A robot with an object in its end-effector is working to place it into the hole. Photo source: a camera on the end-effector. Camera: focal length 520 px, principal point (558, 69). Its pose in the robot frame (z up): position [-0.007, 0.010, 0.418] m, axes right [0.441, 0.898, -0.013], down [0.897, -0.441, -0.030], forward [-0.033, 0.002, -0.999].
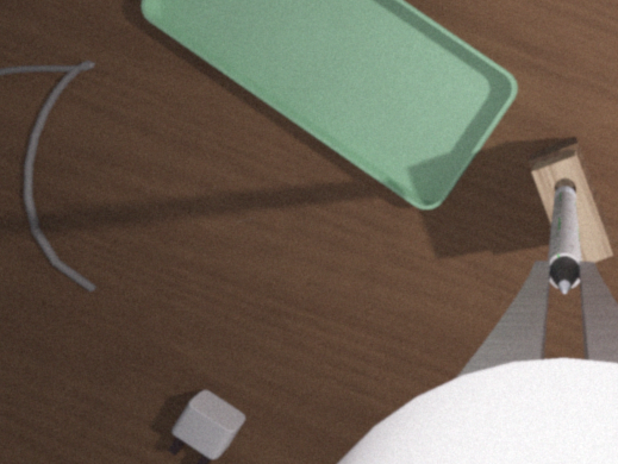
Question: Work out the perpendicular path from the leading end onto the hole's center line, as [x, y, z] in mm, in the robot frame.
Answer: [1.0, -0.5, 0.0]

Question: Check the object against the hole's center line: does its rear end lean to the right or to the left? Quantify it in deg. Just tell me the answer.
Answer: 0°

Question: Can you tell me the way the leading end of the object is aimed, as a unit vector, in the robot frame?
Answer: [0.00, 0.00, -1.00]

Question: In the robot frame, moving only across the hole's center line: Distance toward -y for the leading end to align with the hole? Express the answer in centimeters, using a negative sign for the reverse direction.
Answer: 0.05

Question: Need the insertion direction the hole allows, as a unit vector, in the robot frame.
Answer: [0.00, 0.00, -1.00]

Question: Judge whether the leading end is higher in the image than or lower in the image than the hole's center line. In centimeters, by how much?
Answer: Higher, 0.11 cm

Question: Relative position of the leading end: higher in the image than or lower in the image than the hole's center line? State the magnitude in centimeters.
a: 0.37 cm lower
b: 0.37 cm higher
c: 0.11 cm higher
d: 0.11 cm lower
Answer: c

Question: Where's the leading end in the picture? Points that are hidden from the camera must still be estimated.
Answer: (564, 196)

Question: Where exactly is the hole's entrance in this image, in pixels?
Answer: (565, 189)

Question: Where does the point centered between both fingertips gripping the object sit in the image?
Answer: (564, 267)

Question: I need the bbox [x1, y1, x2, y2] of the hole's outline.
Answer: [553, 178, 576, 200]

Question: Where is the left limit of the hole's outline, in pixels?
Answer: (553, 189)

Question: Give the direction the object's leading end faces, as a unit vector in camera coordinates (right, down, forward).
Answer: [0.01, 0.03, 1.00]

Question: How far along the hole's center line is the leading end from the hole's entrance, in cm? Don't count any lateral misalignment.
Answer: Hard to tell when looking along the axis: roughly 0.30 to 3.50 cm. A side view would settle it.

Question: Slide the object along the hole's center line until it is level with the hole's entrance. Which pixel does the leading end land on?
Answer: (564, 187)
